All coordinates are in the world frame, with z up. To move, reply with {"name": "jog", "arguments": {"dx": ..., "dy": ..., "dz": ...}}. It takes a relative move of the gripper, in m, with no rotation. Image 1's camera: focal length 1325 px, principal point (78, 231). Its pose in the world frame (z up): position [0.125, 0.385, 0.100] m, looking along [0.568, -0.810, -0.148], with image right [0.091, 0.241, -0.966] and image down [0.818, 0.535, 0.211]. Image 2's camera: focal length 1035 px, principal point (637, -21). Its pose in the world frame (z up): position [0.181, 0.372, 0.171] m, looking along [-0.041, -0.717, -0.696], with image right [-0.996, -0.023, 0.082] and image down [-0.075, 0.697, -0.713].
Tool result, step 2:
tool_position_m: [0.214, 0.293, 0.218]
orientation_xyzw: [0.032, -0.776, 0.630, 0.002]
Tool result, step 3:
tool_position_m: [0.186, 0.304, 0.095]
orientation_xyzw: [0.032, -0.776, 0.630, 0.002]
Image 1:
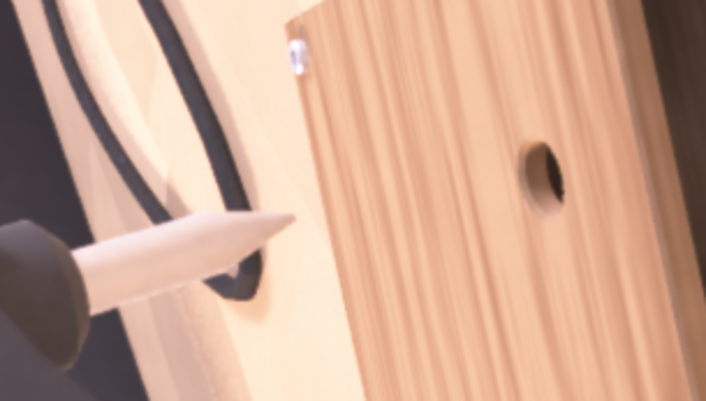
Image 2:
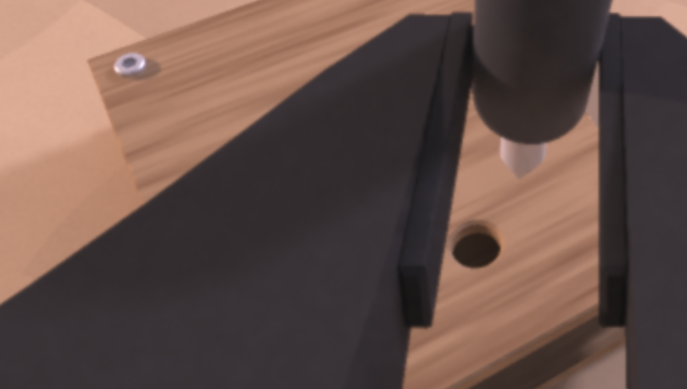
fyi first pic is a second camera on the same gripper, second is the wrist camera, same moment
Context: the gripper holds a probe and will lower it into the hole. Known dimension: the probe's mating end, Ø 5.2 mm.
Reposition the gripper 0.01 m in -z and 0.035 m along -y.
{"name": "jog", "arguments": {"dx": 0.000, "dy": -0.035, "dz": -0.010}}
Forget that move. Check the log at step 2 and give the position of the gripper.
[0.214, 0.293, 0.218]
